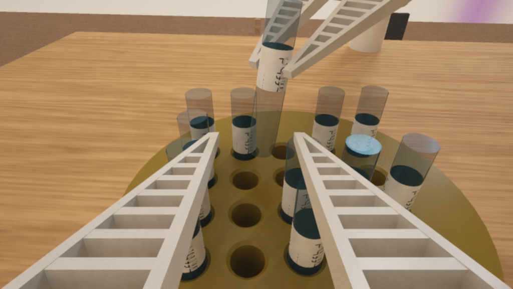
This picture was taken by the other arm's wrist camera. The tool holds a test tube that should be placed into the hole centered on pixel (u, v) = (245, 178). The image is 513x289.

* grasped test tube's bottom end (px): (260, 150)
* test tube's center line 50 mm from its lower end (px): (273, 71)
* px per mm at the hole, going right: 1.6
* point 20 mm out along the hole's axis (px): (244, 153)
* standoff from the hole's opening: 18 mm
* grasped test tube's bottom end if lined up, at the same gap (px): (245, 156)
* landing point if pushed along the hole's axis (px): (260, 172)

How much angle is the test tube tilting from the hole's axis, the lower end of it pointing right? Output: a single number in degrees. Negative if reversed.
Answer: -7

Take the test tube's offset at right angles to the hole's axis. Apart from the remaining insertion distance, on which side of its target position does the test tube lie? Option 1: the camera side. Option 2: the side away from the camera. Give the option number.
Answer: 2

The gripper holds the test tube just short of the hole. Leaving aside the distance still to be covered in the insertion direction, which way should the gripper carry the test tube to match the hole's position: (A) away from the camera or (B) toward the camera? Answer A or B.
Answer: B

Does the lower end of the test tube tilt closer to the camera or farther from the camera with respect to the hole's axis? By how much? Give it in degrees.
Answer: closer, 5 degrees

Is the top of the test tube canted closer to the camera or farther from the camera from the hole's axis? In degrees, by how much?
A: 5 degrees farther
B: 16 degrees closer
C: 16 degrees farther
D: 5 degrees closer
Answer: A

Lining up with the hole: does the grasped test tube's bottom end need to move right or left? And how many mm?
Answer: left, 9 mm

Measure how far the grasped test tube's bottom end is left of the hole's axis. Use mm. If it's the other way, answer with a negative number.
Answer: -9
